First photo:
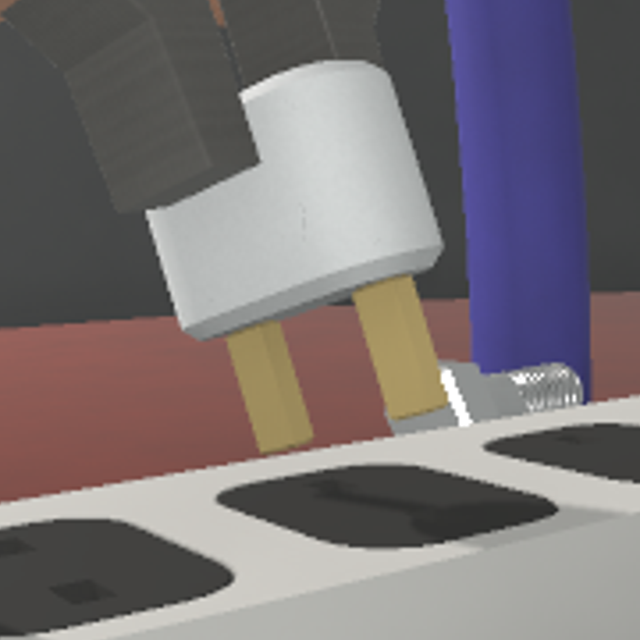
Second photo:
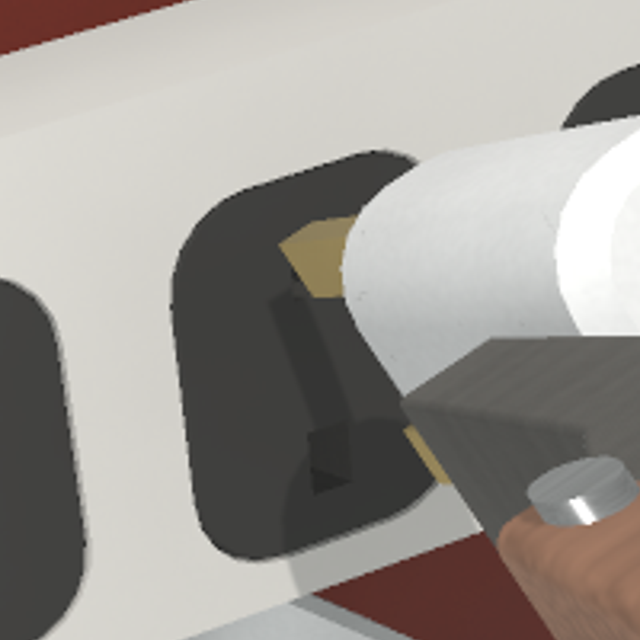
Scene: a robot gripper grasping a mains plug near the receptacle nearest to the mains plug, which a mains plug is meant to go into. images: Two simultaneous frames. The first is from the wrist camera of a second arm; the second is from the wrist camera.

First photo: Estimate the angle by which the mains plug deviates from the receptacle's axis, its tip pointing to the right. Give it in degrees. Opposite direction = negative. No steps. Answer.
15
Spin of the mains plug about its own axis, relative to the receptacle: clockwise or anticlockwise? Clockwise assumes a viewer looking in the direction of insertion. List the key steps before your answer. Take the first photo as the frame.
Across its tip, its midline runs from (271, 452) to (441, 409)
Matched to the receptacle, that would run from (295, 444) to (417, 417)
So it's rolled about 18° anticlockwise
Answer: Anticlockwise
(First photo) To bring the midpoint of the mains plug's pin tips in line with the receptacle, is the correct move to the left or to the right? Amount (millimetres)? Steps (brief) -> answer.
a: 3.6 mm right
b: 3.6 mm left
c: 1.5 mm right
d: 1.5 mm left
Tip at (351, 432), receptacle at (382, 500)
Gap along the axis ≈ 8.5 mm
Pushed straight in, it lands at (354, 497)
Its miss has a component of 28.5 px to the left
Scale that way ≈ 7.93 px/mm
Offset = 28.5 / 7.93 = 3.6 mm
Answer: a
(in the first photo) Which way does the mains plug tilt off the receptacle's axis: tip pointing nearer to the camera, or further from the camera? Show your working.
If it were straight, the mains plug would be seen about 80° from end-on
It's seen about 87° from end-on
Its tail end leans 87 - 80 = 7° further from the camera, so its tip points nearer to the camera
Answer: Nearer
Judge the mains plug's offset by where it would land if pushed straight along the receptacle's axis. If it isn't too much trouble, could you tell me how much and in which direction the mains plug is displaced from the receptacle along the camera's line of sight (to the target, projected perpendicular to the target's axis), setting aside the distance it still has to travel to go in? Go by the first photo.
1.7 mm away from the camera
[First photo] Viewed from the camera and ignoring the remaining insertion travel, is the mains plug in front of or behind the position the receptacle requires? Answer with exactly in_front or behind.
behind
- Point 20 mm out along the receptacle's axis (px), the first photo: (377, 341)
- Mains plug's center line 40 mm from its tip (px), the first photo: (258, 129)
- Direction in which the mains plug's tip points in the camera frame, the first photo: [0.29, 0.95, 0.07]
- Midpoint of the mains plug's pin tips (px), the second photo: (372, 352)
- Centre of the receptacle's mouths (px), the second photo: (321, 361)
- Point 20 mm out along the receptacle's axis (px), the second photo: (500, 408)
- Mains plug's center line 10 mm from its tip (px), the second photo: (447, 353)
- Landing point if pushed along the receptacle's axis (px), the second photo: (302, 336)
